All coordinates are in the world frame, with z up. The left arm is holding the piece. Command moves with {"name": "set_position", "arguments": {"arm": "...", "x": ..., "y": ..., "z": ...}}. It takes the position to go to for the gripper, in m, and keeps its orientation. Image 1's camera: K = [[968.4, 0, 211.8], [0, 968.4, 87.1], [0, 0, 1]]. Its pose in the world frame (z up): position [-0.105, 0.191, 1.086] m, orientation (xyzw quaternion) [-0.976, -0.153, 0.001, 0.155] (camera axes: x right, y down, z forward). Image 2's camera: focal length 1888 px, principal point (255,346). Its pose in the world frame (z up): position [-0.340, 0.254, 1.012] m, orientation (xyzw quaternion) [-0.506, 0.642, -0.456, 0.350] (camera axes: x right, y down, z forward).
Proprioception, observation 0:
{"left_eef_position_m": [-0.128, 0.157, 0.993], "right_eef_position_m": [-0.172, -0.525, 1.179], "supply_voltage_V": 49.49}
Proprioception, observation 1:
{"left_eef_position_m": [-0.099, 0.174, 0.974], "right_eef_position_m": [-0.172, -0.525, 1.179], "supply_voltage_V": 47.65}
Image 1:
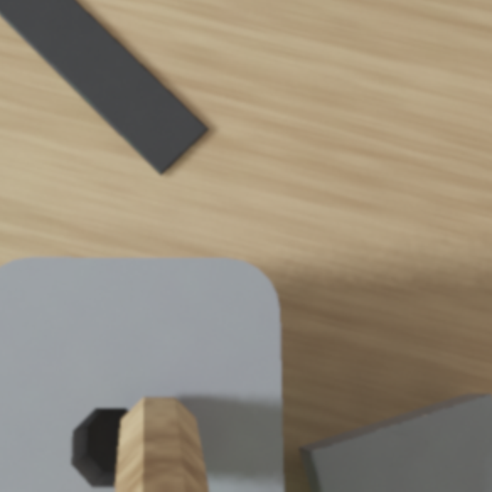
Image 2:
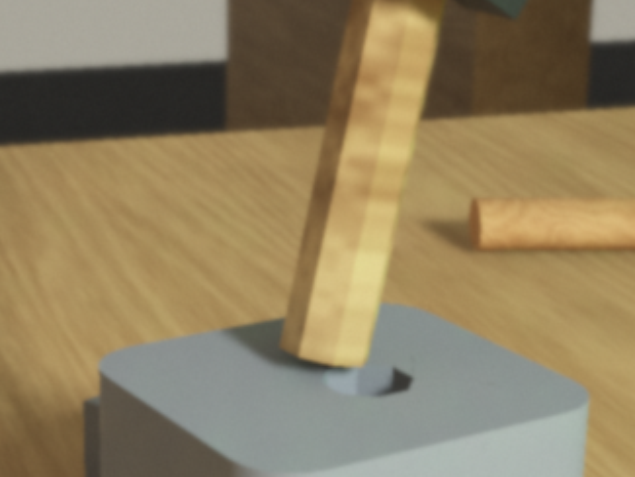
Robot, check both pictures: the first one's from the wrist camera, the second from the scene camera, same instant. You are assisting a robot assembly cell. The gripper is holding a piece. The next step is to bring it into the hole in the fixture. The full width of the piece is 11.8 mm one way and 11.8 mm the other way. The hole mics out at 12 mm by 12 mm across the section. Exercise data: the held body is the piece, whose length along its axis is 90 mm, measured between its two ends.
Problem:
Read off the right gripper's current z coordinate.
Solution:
1.179
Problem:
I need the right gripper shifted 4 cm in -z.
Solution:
{"name": "set_position", "arguments": {"arm": "right", "x": -0.172, "y": -0.525, "z": 1.139}}
